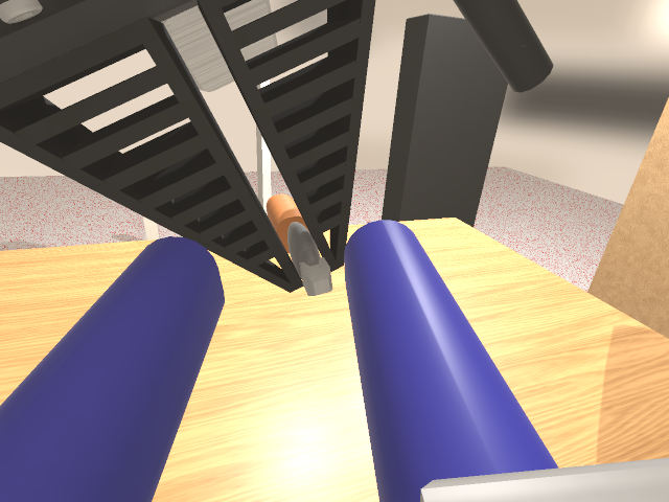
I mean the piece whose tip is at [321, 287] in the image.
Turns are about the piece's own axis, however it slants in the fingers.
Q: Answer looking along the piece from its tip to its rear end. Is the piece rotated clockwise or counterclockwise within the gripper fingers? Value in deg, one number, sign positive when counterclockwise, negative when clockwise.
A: -15.8
